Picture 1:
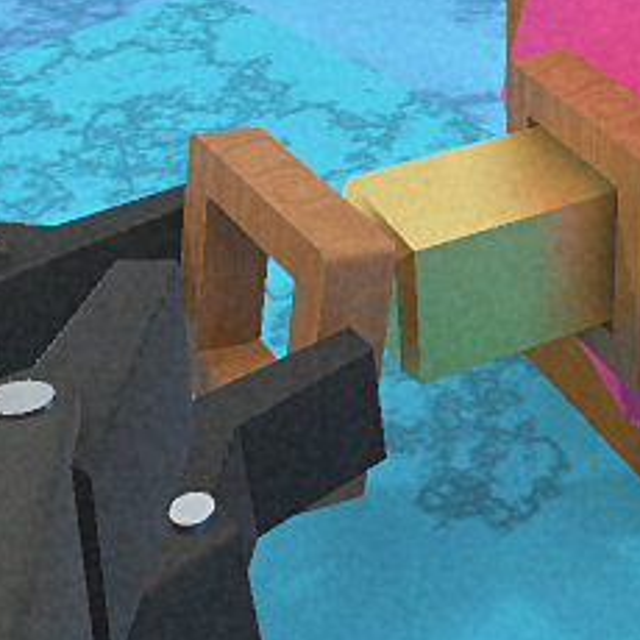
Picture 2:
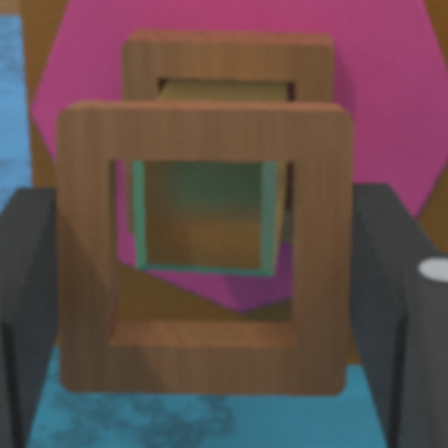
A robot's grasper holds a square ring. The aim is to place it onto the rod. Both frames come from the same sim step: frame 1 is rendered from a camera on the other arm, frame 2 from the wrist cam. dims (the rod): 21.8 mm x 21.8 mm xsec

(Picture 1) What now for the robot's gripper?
Tilt the square ring's rear end 5 deg down in the image and 11 deg farther from the camera, pivoting on its leading end. Shift the square ring 1.8 mm farther from the camera. Then push it straight on.
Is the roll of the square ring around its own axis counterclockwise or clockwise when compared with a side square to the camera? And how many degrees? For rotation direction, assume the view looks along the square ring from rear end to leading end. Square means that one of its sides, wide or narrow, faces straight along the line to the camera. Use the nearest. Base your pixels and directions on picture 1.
Clockwise, 34 deg
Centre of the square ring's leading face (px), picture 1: (309, 306)
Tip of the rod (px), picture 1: (370, 284)
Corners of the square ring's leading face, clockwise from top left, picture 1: (257, 121), (400, 243), (364, 502), (236, 356)
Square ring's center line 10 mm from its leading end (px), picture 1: (241, 319)
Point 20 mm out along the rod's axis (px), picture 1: (233, 326)
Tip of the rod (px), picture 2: (202, 213)
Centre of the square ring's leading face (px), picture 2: (205, 236)
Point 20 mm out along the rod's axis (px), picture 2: (182, 273)
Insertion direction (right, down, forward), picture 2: [0.12, -0.32, 0.94]
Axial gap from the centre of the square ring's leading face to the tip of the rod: 9.7 mm
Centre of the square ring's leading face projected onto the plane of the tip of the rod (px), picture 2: (213, 210)
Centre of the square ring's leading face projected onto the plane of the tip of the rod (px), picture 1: (375, 286)
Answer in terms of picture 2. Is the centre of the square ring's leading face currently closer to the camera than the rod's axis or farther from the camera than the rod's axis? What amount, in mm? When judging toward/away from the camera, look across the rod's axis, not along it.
Closer, 1.1 mm
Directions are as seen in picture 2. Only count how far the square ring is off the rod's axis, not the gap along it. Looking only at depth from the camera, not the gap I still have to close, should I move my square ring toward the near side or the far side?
Toward the far side.
